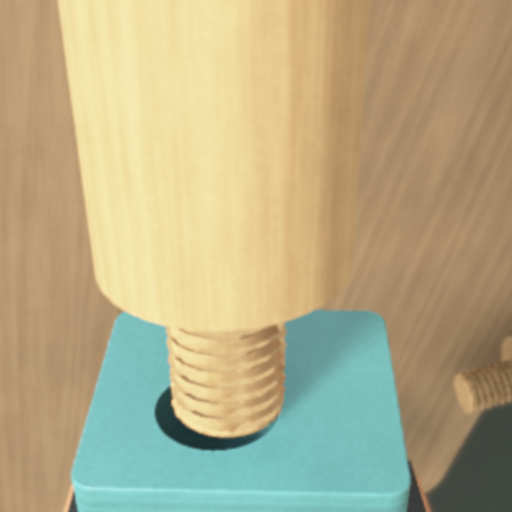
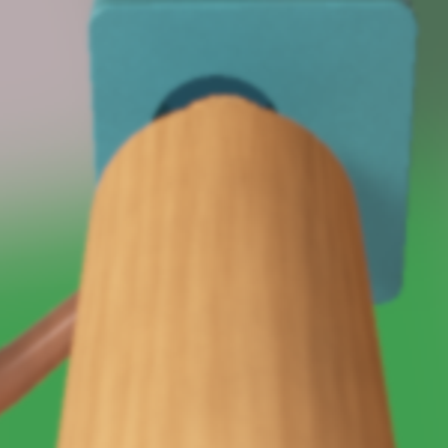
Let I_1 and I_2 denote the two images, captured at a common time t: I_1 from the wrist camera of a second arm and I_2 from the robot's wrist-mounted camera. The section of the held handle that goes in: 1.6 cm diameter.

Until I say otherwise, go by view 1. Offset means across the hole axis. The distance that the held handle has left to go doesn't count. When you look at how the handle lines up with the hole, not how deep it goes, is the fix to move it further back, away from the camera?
No
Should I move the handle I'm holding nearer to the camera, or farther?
I should move it nearer.
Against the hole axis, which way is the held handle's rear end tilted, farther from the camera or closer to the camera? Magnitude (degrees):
0.0 degrees
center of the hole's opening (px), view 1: (216,408)
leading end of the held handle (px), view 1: (228,403)
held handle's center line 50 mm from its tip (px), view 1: (215,32)
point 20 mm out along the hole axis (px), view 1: (211,285)
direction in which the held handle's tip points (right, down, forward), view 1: [0.03, 0.79, 0.61]
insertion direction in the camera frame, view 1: [0.03, 0.79, 0.61]
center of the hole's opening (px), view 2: (216,137)
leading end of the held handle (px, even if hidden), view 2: (224,149)
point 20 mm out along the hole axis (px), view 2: (216,204)
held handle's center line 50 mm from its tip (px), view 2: (225,345)
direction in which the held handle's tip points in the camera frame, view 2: [0.01, -0.51, 0.86]
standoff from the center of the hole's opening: 0 mm
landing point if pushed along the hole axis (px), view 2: (224,149)
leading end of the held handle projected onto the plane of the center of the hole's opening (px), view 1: (228,403)
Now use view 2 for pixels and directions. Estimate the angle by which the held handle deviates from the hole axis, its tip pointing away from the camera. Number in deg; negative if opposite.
0.0
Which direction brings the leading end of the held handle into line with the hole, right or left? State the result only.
left
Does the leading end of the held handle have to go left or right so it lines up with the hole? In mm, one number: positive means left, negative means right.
+1
